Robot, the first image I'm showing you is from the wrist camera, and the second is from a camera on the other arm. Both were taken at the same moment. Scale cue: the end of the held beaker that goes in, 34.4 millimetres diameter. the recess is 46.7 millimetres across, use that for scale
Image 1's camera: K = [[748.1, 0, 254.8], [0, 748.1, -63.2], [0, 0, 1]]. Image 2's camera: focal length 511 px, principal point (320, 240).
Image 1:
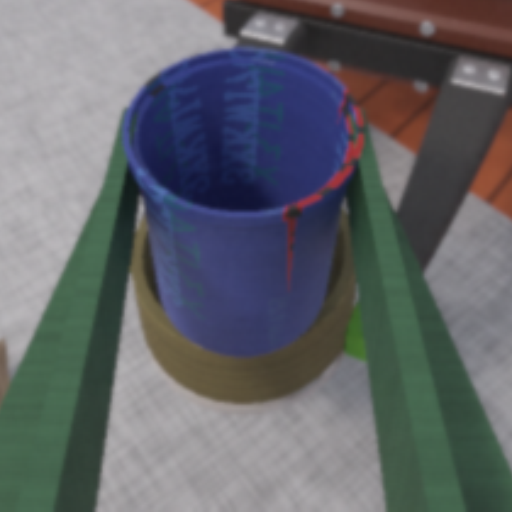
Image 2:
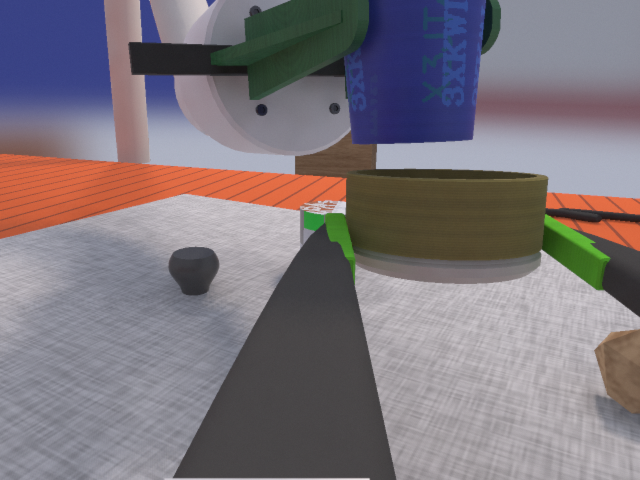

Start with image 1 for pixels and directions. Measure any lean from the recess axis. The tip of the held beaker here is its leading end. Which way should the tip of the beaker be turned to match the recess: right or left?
Right

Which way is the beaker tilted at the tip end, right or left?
Left

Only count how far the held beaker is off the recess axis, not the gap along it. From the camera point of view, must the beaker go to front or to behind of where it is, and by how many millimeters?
To behind, 15 mm

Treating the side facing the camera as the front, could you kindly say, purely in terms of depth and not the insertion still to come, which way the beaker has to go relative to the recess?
Toward the back
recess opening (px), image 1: (243, 243)
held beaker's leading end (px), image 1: (242, 276)
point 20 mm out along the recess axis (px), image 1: (239, 181)
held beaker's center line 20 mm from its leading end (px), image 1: (243, 208)
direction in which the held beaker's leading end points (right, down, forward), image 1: [-0.01, 0.88, 0.48]
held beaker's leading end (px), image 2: (411, 141)
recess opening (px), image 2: (443, 173)
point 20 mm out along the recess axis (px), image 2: (447, 96)
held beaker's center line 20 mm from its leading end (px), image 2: (411, 69)
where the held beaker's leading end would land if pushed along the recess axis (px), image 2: (410, 170)
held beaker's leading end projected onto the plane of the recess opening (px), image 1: (244, 302)

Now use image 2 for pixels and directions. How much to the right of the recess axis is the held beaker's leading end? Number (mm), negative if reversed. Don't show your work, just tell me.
-9

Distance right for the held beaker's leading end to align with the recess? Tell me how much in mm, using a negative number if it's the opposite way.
9
